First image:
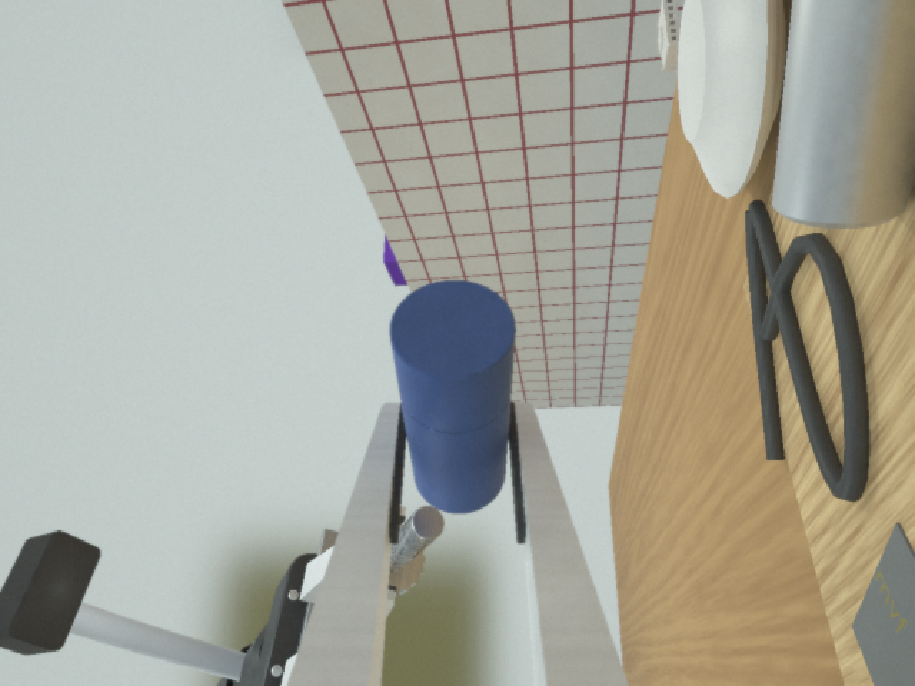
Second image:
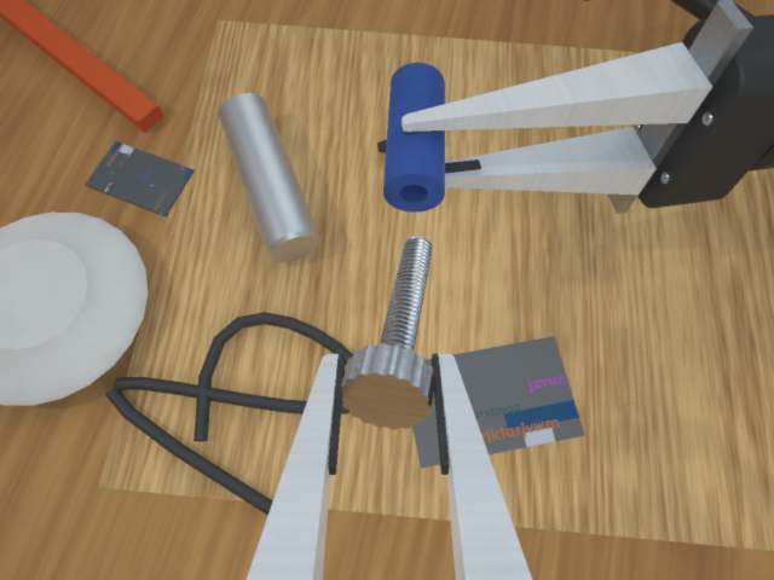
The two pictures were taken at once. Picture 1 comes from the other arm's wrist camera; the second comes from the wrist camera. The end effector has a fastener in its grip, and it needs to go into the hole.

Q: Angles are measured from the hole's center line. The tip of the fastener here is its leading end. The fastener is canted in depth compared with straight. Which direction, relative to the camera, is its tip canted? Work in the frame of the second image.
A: Away from the camera
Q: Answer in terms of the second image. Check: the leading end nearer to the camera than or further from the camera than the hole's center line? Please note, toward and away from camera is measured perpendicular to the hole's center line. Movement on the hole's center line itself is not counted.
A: Nearer
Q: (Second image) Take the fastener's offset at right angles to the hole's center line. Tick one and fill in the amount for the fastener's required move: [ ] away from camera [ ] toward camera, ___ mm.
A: Away from camera, 9.4 mm
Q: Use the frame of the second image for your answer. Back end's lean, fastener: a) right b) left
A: b
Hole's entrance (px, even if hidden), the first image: (459, 470)
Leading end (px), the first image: (428, 522)
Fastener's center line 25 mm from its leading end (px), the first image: (409, 540)
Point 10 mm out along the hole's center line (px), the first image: (460, 487)
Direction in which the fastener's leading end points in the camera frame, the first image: [0.27, -0.45, -0.85]
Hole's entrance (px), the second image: (413, 193)
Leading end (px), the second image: (418, 247)
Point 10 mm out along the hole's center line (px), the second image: (413, 215)
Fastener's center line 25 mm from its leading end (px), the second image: (407, 298)
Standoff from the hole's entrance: 29.9 mm
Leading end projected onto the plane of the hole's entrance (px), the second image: (420, 177)
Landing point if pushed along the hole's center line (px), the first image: (421, 475)
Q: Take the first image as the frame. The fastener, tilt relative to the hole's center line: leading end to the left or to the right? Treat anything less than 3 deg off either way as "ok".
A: Right
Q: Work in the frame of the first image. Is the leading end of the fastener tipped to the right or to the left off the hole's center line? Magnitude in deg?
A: 16 deg right
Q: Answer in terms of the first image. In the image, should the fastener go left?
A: No
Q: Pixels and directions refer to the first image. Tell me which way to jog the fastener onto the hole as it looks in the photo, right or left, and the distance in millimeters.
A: Right, 9.7 millimeters
